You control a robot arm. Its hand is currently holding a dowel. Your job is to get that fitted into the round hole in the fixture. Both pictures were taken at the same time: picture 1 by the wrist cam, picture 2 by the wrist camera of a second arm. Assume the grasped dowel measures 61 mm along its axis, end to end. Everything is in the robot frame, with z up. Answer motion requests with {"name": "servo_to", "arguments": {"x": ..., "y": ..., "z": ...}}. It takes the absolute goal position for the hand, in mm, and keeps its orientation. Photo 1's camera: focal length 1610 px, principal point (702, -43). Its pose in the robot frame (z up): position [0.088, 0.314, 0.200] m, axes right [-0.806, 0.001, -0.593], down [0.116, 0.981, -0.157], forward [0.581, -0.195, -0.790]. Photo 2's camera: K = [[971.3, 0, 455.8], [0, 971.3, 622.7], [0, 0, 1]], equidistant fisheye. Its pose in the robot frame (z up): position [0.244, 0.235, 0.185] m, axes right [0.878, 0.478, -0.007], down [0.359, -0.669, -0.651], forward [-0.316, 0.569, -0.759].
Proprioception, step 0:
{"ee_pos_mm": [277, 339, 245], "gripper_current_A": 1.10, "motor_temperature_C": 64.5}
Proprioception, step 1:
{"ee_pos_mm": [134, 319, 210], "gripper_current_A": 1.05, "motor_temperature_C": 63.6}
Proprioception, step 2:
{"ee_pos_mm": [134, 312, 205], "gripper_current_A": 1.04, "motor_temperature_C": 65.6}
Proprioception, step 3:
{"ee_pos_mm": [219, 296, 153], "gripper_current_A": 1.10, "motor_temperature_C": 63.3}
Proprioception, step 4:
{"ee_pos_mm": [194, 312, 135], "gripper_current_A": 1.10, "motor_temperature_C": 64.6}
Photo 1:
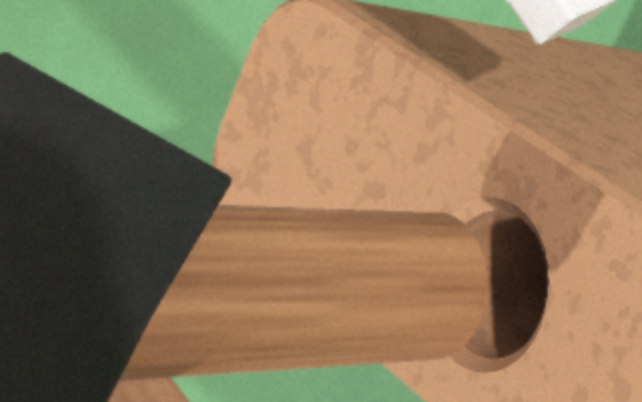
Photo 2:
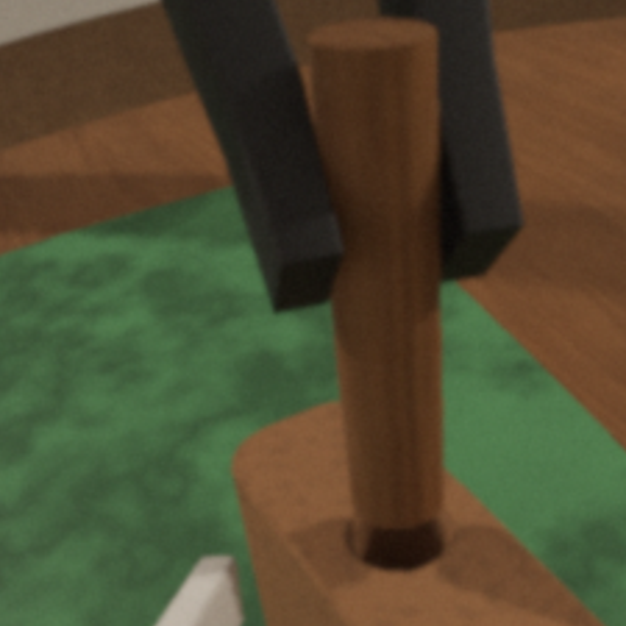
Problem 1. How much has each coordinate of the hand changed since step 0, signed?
[-83, -27, -110]
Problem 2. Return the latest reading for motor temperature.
64.6 C
